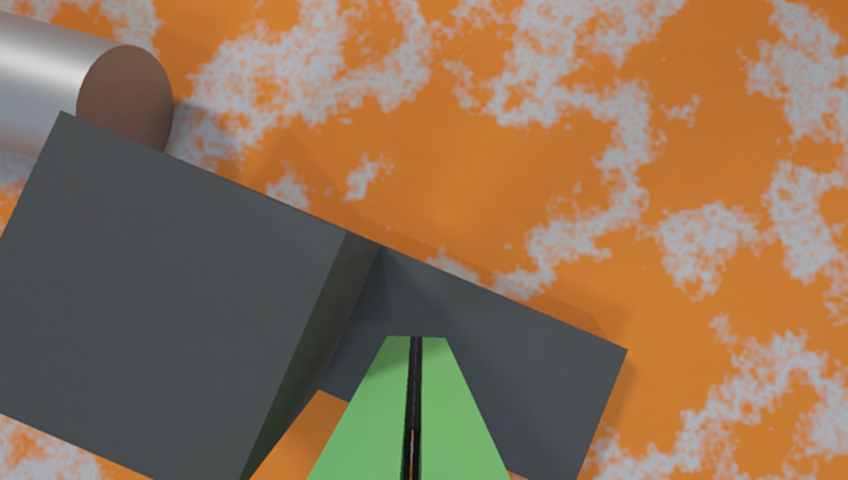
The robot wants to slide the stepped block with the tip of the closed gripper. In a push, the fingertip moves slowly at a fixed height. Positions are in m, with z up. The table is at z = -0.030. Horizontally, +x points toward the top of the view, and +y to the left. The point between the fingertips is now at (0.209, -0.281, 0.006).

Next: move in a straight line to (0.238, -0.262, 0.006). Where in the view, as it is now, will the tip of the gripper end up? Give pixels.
(337, 243)

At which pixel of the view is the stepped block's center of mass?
(302, 309)

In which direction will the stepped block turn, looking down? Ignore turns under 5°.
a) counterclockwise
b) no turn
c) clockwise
a

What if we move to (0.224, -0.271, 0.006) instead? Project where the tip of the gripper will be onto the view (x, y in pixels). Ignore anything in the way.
(373, 303)

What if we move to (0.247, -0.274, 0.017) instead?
(383, 203)
